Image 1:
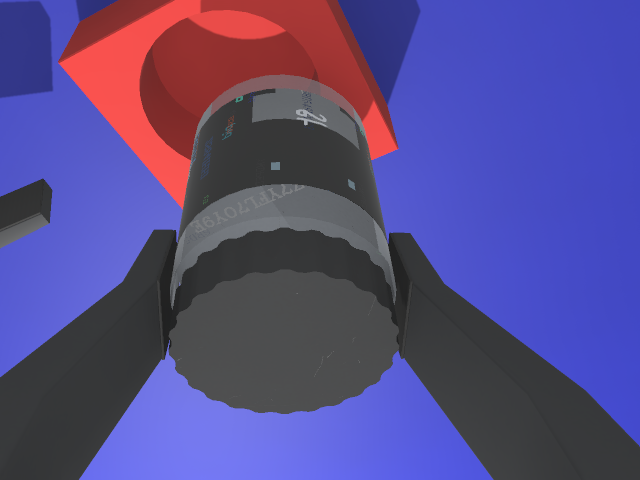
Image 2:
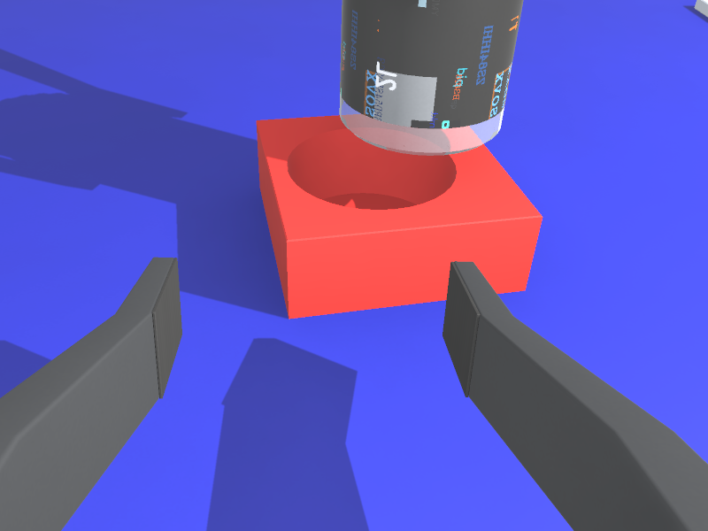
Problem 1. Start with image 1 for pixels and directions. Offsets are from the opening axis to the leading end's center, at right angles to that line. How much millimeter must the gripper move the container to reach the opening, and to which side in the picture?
15.7 mm to the left

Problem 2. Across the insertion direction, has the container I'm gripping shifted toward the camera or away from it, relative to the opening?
It has shifted away from the camera.

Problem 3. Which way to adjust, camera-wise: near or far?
Near.

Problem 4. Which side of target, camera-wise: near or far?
Far.
